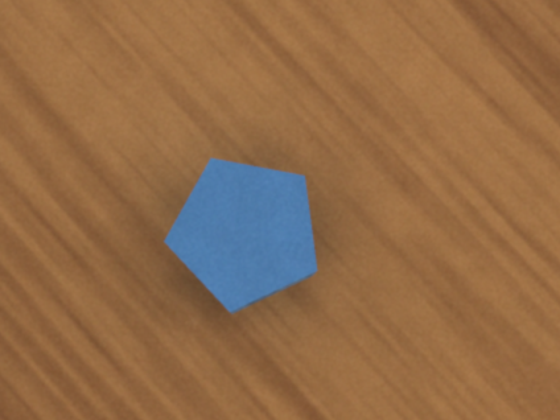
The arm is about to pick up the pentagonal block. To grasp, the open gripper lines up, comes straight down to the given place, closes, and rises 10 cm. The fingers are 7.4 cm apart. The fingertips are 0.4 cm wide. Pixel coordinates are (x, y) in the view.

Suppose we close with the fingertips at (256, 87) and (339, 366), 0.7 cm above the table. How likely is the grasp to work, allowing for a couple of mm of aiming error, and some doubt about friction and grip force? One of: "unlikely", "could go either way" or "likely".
could go either way
